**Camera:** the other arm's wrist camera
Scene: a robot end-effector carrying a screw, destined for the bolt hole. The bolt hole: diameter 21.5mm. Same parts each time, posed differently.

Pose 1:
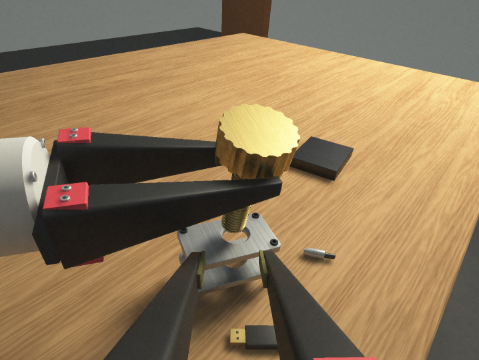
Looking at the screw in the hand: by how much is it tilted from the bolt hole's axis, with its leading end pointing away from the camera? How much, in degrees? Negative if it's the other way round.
13
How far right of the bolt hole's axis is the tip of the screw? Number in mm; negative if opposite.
-2.5
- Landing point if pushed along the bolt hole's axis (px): [232, 233]
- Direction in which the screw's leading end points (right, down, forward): [-0.16, 0.59, 0.79]

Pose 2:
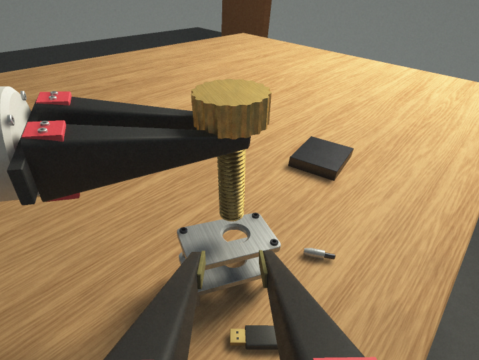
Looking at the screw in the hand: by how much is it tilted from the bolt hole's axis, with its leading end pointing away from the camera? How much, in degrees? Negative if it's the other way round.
1
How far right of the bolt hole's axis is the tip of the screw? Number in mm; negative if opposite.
-4.1
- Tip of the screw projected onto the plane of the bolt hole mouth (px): [230, 234]
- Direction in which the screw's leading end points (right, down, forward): [0.00, 0.76, 0.65]

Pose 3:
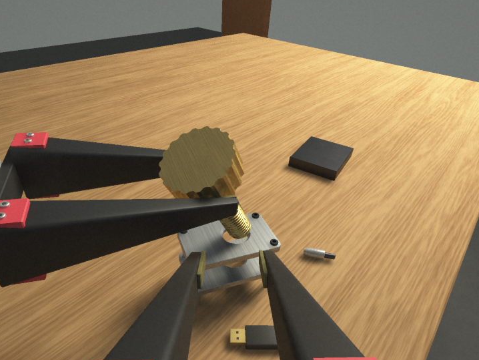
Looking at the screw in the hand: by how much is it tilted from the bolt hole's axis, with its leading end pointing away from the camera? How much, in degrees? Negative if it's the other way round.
24
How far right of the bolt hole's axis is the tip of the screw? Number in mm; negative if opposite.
3.3
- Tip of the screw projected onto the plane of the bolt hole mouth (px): [239, 232]
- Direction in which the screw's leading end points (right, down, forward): [0.29, 0.45, 0.85]

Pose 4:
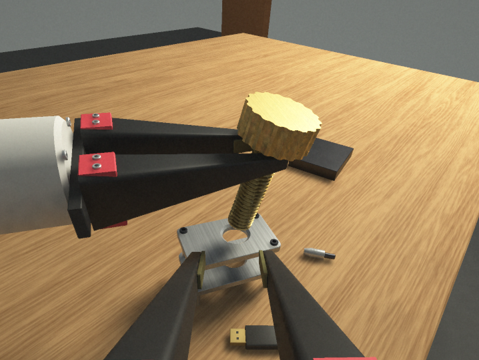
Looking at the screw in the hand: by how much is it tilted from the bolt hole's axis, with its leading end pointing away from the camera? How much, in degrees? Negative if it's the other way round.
2
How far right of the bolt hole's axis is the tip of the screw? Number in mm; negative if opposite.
2.5
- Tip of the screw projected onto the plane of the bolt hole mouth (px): [237, 237]
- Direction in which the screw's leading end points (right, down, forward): [-0.27, 0.70, 0.66]

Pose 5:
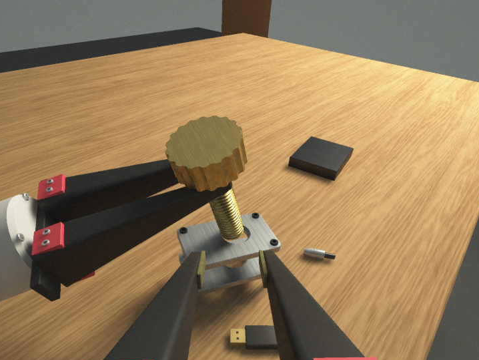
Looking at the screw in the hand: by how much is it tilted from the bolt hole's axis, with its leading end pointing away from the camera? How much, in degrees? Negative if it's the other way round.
14
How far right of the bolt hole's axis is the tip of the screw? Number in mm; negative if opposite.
-2.6
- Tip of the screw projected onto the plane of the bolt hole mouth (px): [232, 233]
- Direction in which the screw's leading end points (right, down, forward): [0.19, 0.59, 0.78]
